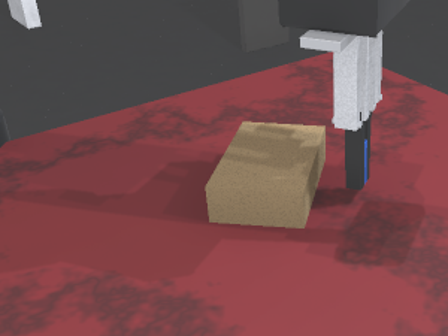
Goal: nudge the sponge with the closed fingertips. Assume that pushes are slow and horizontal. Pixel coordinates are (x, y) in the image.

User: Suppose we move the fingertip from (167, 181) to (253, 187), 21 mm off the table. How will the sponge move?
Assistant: It slides, and turns counterclockwise by about 25° (seen from above).
